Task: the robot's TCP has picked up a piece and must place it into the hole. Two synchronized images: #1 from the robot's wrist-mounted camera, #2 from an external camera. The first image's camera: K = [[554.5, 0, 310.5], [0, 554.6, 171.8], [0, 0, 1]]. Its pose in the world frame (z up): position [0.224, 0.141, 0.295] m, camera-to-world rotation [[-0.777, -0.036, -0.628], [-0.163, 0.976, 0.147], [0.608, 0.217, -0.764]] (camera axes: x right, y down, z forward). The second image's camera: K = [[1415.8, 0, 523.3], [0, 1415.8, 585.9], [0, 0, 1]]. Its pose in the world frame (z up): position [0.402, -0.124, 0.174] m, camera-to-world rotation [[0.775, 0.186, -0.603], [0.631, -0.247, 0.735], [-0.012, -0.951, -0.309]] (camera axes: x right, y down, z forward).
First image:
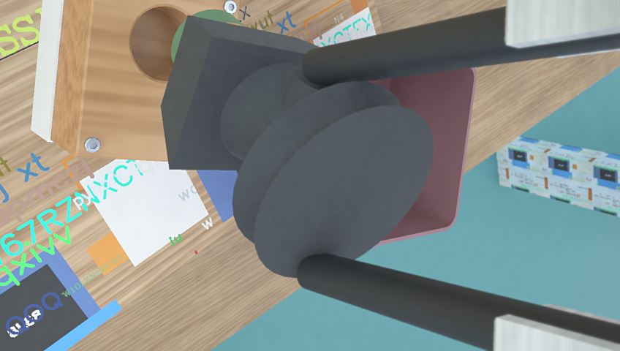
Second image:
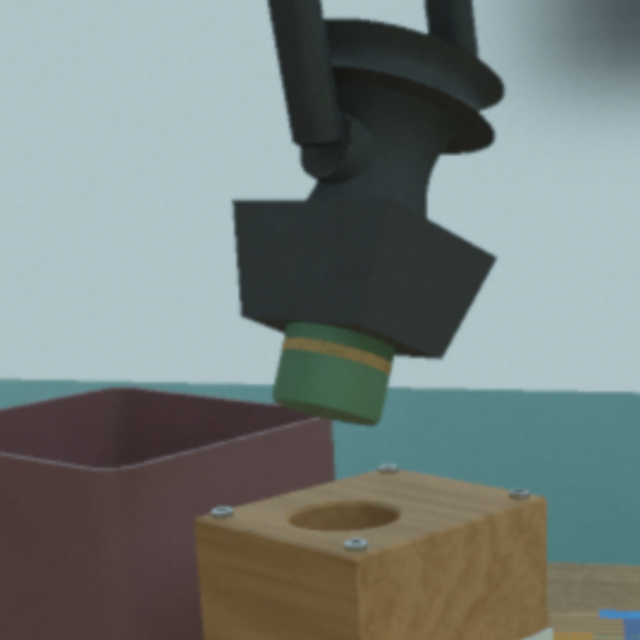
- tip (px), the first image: (207, 45)
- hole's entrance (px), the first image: (167, 44)
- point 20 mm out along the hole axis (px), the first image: (188, 46)
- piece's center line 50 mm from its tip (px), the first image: (270, 113)
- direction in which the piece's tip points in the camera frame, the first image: [-0.52, -0.58, 0.62]
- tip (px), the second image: (325, 412)
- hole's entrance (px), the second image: (344, 515)
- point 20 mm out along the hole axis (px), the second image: (340, 442)
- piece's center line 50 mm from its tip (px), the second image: (364, 230)
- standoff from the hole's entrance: 27.9 mm
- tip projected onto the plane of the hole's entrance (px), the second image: (331, 514)
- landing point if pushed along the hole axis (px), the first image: (176, 42)
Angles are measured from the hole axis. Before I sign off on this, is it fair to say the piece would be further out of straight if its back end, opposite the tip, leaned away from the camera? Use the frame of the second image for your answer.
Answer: Yes
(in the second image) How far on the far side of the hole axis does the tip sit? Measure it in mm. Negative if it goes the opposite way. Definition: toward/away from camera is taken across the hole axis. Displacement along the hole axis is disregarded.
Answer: +1.7
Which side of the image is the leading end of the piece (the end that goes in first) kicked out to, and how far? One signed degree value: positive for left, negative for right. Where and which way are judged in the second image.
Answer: 15°
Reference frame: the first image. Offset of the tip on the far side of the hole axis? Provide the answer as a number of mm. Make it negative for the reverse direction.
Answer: +3.7
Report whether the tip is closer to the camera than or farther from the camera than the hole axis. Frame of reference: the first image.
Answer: farther
